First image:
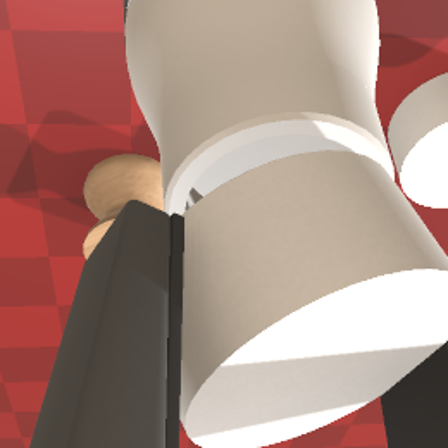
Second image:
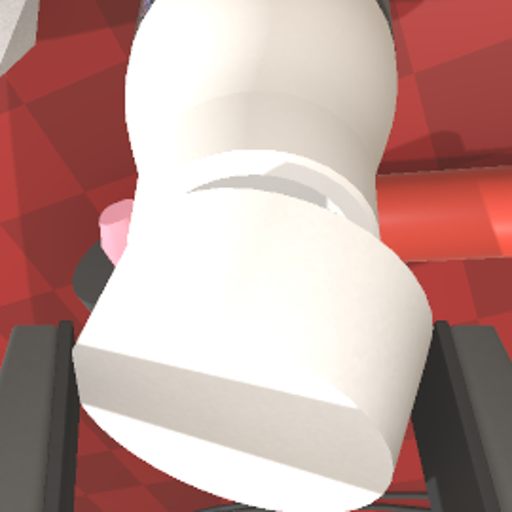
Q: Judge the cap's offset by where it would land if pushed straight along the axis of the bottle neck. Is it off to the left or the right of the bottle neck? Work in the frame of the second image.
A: right
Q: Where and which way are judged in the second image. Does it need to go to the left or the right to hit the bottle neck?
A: left
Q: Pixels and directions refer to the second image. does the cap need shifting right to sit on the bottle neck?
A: no
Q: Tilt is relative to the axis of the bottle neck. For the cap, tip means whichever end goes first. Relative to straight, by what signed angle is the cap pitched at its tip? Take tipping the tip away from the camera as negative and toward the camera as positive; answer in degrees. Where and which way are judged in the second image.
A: +6°
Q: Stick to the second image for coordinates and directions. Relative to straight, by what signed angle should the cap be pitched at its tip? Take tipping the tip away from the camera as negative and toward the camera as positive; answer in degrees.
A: -6°
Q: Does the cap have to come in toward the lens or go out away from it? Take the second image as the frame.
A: out
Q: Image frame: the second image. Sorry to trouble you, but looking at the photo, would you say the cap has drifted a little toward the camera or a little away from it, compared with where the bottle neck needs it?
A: toward
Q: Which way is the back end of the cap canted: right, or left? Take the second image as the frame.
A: It's canted left.
